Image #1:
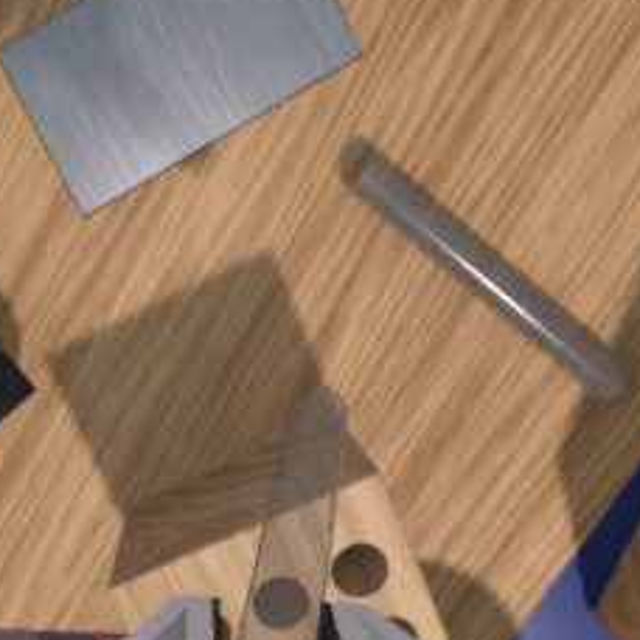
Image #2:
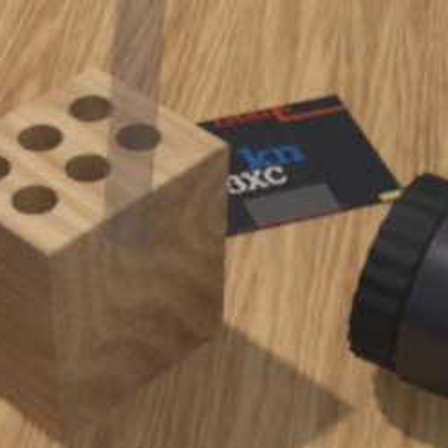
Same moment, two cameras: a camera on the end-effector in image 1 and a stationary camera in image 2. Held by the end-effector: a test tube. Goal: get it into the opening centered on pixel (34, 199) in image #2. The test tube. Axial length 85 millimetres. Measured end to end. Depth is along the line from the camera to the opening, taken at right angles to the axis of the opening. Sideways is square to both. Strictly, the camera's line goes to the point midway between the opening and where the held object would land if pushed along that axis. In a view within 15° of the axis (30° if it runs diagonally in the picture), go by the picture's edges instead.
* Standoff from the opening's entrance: 11 mm
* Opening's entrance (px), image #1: [360, 570]

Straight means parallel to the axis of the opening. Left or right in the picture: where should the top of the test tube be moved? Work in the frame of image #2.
Left

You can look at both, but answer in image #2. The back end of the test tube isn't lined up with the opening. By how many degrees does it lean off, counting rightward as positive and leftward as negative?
+6°
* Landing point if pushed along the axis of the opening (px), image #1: [312, 400]

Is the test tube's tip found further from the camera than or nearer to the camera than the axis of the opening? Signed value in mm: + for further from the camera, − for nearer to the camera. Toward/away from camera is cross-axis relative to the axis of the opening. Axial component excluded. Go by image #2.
-29

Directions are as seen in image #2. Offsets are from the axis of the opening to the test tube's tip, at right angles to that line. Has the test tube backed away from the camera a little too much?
No
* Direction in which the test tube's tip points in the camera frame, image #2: [-0.06, 0.88, 0.47]
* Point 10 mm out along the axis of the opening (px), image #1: [368, 588]
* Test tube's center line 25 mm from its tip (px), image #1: [307, 481]
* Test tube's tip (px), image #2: [124, 239]
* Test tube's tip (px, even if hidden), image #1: [319, 410]
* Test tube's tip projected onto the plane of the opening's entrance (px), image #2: [125, 278]

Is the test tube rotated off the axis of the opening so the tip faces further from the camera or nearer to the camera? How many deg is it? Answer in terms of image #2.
Nearer, 19°

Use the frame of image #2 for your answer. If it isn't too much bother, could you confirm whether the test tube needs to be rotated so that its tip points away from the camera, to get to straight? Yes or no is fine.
Yes
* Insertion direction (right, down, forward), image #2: [0.03, 0.69, 0.73]
